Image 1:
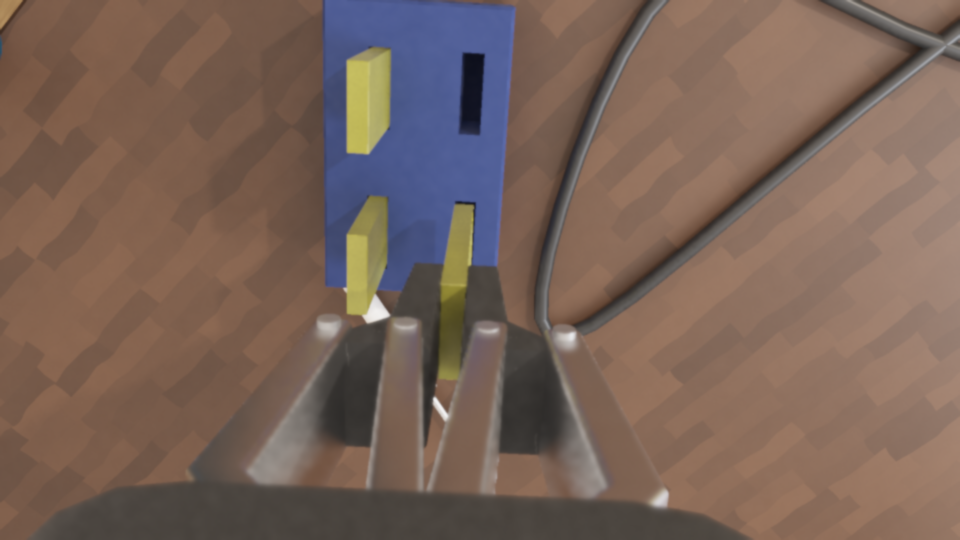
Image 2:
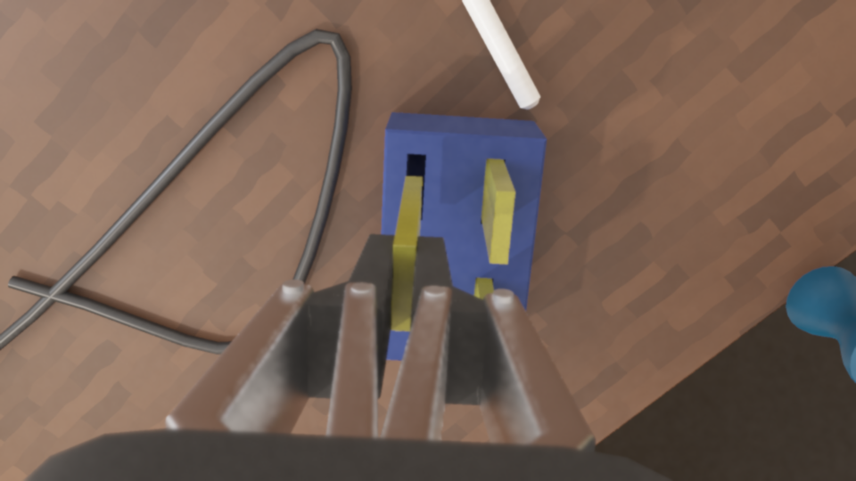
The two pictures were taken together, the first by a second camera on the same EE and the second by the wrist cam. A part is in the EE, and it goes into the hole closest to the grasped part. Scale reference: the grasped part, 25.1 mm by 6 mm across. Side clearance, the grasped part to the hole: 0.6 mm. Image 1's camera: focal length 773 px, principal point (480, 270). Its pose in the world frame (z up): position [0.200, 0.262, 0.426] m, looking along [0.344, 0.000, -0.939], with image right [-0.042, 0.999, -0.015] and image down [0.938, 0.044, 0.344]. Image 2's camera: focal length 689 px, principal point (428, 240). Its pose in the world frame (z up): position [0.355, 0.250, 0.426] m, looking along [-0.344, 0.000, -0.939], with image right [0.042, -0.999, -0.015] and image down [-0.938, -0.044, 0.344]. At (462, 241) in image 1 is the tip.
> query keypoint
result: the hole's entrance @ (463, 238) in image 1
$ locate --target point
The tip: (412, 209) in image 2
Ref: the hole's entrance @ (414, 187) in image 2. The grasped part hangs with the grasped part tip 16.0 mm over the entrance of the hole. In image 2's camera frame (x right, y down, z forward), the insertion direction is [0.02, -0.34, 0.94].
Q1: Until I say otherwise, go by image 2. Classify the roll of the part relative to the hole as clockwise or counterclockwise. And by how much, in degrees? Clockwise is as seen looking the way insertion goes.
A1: 1° counterclockwise
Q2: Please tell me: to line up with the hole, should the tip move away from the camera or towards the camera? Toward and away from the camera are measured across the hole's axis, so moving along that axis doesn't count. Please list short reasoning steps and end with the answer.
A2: Image 2: tip at (412, 209), hole at (414, 187)
Image 1: tip at (462, 241), hole at (463, 238)
Let g be the gap along the axis, d the offset away from image 2's camera, and s the offset to the right in image 2
s ≈ 0.2 mm
In image 2 it looks 8.1 mm out along the axis: 0.27 g + 0.96 d = 8.1
In image 1 it looks 1.2 mm out along the axis: 0.31 g - 0.95 d - 0.01 s = 1.2
Solving: g = 16.0 mm, d = 3.9 mm
So: Towards
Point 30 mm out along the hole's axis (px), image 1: (460, 267)
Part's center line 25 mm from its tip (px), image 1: (459, 267)
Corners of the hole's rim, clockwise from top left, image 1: (454, 200), (476, 202), (471, 274), (451, 272)
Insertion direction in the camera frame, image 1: [0.02, -0.34, 0.94]
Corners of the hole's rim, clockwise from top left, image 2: (407, 153), (426, 154), (422, 220), (403, 219)
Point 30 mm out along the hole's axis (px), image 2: (412, 211)
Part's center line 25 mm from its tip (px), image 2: (410, 232)
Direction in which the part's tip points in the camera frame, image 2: [0.02, -0.34, 0.94]
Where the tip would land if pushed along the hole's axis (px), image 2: (414, 197)
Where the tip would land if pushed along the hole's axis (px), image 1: (464, 227)
